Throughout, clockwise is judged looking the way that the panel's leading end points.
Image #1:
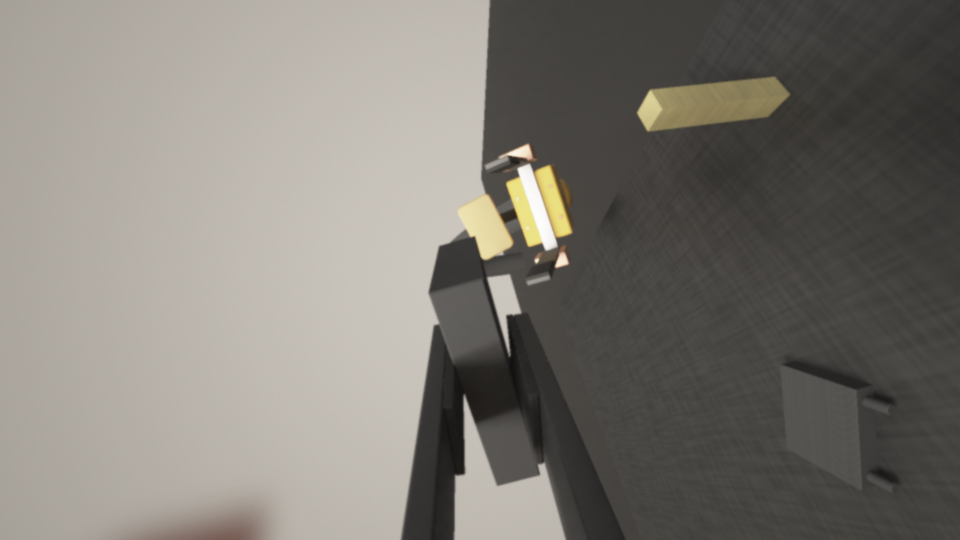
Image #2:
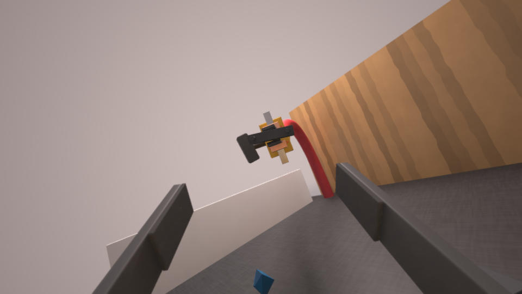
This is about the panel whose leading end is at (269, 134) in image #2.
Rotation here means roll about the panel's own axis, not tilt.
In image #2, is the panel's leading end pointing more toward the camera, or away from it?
Toward
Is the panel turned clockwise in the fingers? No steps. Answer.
No
